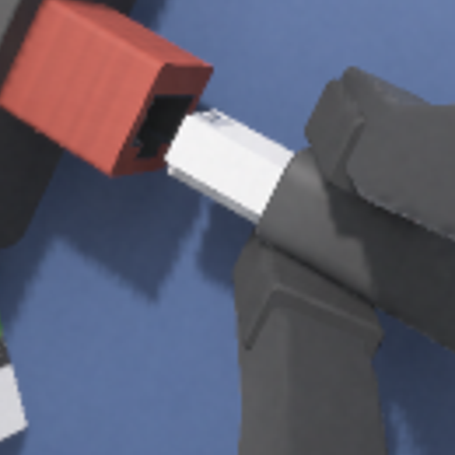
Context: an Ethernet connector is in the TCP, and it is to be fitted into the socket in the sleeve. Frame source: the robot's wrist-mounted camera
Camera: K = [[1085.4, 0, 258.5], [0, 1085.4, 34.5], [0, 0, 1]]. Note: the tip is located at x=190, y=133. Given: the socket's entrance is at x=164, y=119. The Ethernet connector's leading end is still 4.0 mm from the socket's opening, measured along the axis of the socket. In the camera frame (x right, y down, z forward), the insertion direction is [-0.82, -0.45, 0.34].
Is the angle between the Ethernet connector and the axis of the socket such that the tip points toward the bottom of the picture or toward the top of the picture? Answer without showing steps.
Down
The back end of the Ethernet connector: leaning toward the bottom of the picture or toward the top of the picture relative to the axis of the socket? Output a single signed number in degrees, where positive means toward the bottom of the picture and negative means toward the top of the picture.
-2
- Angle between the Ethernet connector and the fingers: 66 degrees
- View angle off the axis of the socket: 68 degrees
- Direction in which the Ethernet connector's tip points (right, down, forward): [-0.86, -0.45, 0.26]
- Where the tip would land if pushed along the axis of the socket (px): x=166, y=119
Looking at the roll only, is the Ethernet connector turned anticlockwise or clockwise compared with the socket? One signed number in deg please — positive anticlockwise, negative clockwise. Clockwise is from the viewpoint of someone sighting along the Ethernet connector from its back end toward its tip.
0
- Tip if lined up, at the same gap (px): x=187, y=133
